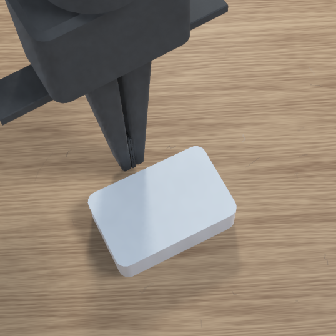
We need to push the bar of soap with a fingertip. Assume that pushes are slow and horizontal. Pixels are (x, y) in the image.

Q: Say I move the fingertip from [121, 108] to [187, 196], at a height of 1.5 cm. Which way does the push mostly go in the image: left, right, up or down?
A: down

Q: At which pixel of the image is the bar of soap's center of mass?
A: [162, 210]

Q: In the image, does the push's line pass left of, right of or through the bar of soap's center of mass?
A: Right of it

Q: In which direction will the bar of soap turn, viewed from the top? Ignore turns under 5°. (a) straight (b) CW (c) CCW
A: b
